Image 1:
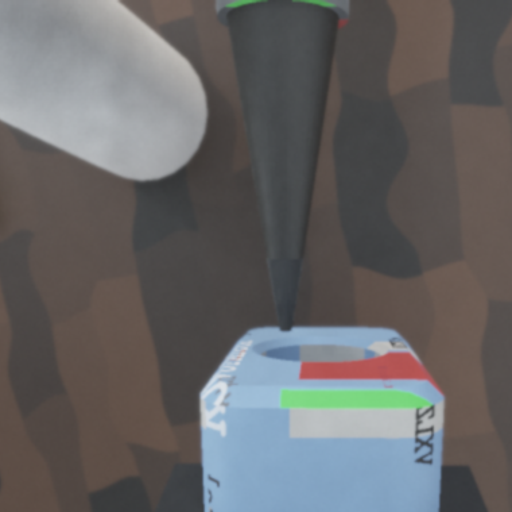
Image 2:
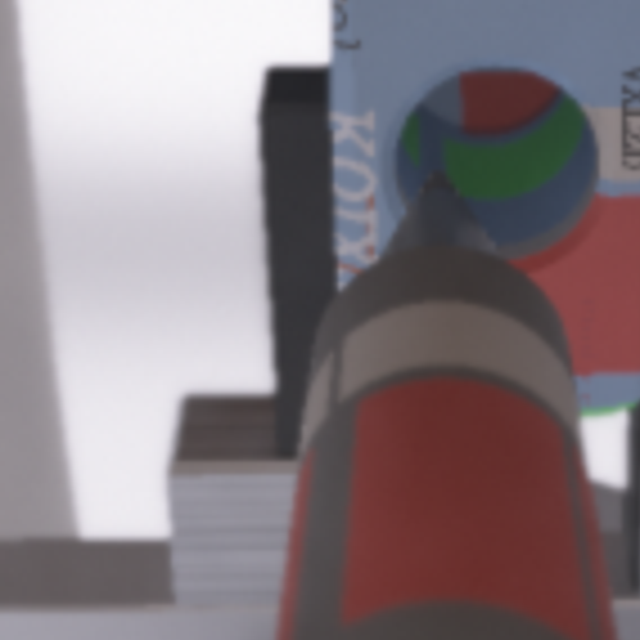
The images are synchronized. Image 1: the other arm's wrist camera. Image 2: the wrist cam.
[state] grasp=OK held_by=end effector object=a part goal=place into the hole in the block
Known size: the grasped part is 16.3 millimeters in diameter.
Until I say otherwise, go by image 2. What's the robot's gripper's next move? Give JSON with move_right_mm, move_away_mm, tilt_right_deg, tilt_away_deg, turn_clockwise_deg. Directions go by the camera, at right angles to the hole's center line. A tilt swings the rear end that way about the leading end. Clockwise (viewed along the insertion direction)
{"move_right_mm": 4.8, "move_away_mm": 0.2, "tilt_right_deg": 0, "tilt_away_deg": 0, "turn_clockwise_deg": 0}
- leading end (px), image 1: (285, 330)
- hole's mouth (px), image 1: (320, 347)
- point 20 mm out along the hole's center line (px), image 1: (321, 198)
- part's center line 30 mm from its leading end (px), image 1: (283, 97)
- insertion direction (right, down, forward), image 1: [0.00, 0.98, 0.21]
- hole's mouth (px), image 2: (497, 169)
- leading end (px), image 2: (438, 179)
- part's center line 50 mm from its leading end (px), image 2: (442, 436)
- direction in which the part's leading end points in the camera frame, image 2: [0.03, -0.35, 0.94]
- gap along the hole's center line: 2.4 mm
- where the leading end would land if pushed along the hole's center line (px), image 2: (438, 170)
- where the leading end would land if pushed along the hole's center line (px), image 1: (285, 347)
